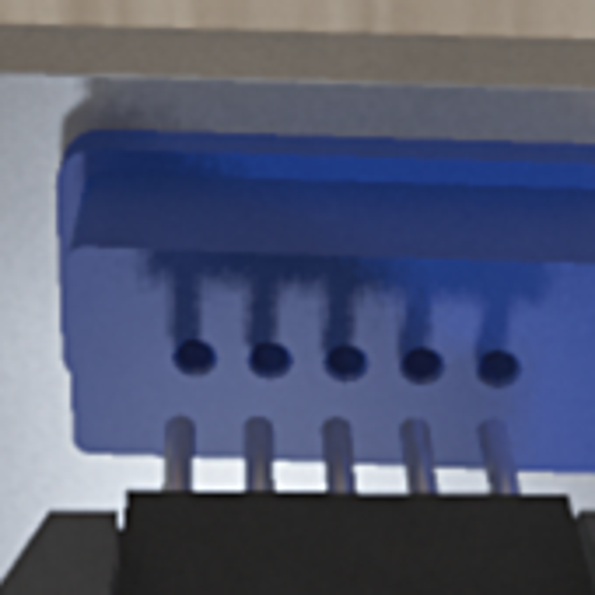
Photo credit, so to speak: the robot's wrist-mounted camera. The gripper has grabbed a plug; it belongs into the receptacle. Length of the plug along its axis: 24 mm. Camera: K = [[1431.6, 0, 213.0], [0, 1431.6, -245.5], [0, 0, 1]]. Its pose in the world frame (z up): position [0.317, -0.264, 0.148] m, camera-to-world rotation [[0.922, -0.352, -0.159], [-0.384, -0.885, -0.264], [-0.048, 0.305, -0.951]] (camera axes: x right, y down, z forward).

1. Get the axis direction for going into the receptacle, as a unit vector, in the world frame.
[0.00, 0.00, -1.00]
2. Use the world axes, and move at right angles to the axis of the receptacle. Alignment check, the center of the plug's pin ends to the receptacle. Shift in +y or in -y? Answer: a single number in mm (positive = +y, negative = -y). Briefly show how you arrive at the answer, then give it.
Move right ≈ 0.9 mm, along [0.95, -0.32, 0.00]
Move away from the camera ≈ -2.2 mm, along [-0.32, -0.95, 0.00]
y: 0.9 × -0.32 + -2.2 × -0.95 = 1.8 mm
Final answer: 1.8
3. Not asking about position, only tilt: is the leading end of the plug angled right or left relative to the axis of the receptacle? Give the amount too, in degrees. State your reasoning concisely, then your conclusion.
Leading end at (336, 428)
10 mm back along its center line: (347, 564)
If it were straight, that would be at (341, 556)
The difference has a component of 5.7 px right
At about 17.09 px/mm, that's 5.7 / 17.09 = 0.3 mm
Its back end leans asin(0.3 / 10) = 2° that way, so its leading end points left
Final answer: Left, 2°
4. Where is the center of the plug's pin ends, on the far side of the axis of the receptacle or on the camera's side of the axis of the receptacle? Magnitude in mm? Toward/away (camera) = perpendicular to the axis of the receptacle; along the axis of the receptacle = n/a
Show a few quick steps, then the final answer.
Leading end at (336, 428), receptacle at (345, 363)
Gap along the axis ≈ 3.4 mm
Pushed straight in, it lands at (334, 390)
Its miss has a component of 26.7 px away from the camera
Scale that way ≈ 12.21 px/mm
Offset = 26.7 / 12.21 = 2.2 mm
Final answer: Far side, 2.2 mm
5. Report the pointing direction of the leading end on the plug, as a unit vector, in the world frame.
[-0.01, 0.06, -1.00]
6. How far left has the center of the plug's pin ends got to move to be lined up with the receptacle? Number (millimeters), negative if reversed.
-0.9
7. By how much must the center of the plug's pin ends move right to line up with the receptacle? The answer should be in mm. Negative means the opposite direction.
0.9
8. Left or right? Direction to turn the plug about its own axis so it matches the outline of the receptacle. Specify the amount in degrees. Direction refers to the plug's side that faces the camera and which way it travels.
0°
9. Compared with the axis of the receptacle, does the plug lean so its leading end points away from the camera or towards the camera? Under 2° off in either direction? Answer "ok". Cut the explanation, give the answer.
Towards
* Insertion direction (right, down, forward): [0.05, -0.31, 0.95]
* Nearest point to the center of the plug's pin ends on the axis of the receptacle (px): (348, 400)
